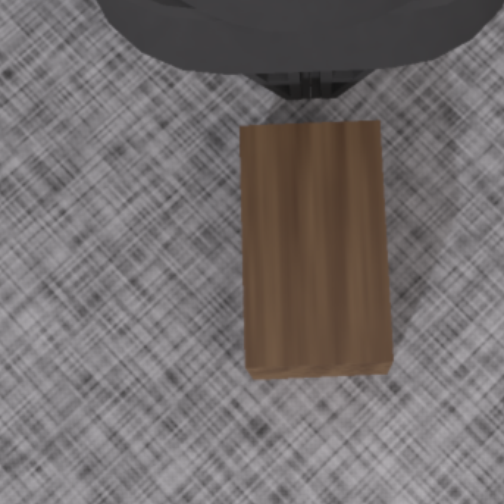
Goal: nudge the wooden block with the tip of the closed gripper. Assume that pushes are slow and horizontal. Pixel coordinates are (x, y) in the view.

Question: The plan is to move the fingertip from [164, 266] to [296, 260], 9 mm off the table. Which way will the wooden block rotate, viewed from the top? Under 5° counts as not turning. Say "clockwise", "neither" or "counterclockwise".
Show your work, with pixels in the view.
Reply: In the view, it goes mostly right.
The center of mass is at [315, 253]. Projected to the push's height, it's at [315, 258].
The push's line passes through the center of mass.
Pushing right, through the center of mass, slides it with almost no turn.
Answer: neither
